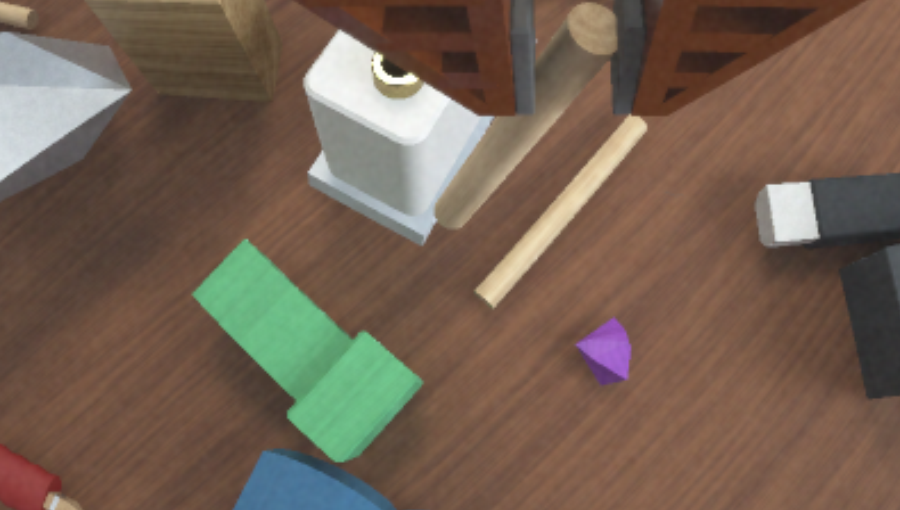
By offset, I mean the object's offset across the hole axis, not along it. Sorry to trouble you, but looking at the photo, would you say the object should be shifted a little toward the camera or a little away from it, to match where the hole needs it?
away

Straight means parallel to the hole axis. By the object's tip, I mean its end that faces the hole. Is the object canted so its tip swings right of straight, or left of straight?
Left

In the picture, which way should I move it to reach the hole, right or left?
left

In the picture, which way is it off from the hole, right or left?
right

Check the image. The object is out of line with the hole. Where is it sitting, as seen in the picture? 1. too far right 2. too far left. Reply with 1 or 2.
1

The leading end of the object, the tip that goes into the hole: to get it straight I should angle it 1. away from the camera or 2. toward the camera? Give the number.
2

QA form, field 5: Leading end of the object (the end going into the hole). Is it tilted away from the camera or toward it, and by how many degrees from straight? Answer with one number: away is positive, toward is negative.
2°
